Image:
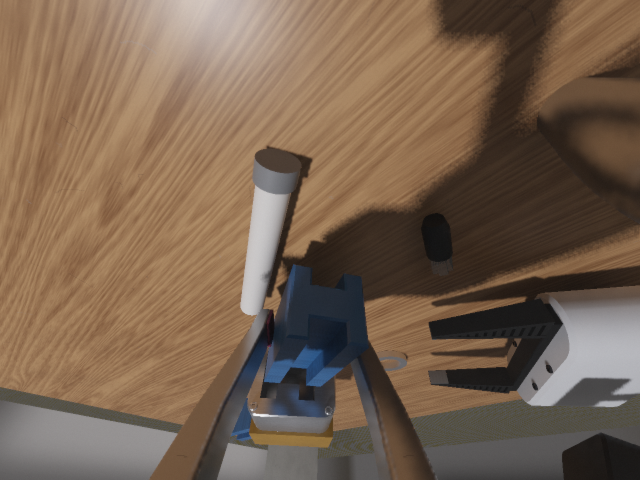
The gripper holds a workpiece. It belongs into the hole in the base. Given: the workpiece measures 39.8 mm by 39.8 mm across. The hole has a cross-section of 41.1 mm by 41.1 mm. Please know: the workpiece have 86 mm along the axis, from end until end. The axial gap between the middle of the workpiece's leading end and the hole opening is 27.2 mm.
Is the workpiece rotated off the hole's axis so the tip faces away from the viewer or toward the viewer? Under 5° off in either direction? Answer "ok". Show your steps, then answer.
Tip at (294, 354)
50 mm back along its center line: (311, 329)
If it were straight, that would be at (294, 320)
The difference has a component of 8.8 px toward the viewer
At about 1.52 px/mm, that's 8.8 / 1.52 = 5.8 mm
Its back end leans asin(5.8 / 50) = 7° that way, so its tip points away from the viewer
So: away
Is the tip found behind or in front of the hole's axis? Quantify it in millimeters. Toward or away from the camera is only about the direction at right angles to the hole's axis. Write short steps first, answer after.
Tip at (294, 354), hole at (290, 370)
Gap along the axis ≈ 27.2 mm
Pushed straight in, it lands at (295, 368)
Its miss has a component of 1.4 px away from the viewer
Scale that way ≈ 1.29 px/mm
Offset = 1.4 / 1.29 = 1.1 mm
So: 1.1 mm behind
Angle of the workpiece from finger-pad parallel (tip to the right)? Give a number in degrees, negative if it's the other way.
-16
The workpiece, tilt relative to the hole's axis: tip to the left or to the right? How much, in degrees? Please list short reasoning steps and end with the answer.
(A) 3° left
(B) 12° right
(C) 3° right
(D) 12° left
Tip at (294, 354)
50 mm back along its center line: (311, 329)
If it were straight, that would be at (294, 320)
The difference has a component of 16.6 px to the right
At about 1.65 px/mm, that's 16.6 / 1.65 = 10.1 mm
Its back end leans asin(10.1 / 50) = 12° that way, so its tip points to the left
So: D
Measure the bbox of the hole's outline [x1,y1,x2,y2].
[260, 344, 316, 400]
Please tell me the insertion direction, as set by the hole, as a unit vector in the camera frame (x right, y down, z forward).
[-0.06, 0.73, 0.68]
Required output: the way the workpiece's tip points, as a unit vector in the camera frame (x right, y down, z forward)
[-0.27, 0.64, 0.72]
